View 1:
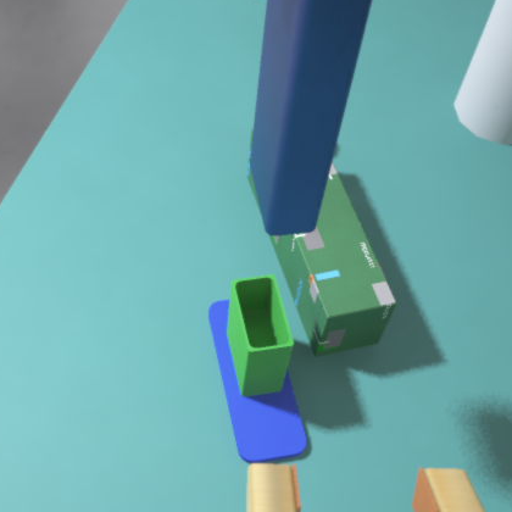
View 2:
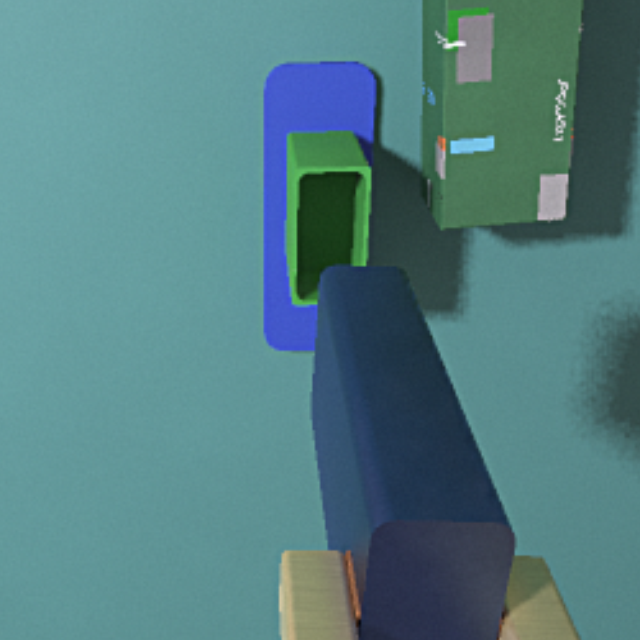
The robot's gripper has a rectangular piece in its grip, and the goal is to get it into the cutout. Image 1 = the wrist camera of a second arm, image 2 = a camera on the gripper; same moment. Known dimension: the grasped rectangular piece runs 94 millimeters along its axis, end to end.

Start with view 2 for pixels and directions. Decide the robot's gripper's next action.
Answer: Roll the rectangular piece 2 deg anticlockwise, as seen from its tail end. Then push it straight in.
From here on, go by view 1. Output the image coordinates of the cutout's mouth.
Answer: (261,311)
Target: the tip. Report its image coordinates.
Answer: (282,194)
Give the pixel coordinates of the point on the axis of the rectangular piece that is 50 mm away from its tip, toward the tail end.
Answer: (302,72)
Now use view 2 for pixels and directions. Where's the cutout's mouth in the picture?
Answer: (330,238)
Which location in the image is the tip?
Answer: (357,348)
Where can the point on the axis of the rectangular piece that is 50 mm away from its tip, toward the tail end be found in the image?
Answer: (386,468)
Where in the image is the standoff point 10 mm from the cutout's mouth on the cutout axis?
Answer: (333,250)
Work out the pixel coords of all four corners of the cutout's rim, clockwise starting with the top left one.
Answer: (298,172), (367,171), (360,300), (295,301)
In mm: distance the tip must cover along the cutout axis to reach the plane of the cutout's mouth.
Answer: 75.0 mm
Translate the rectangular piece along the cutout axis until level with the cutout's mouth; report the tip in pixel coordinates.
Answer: (330,238)
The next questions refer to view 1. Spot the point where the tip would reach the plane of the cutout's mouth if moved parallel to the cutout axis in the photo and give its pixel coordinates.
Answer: (262,311)
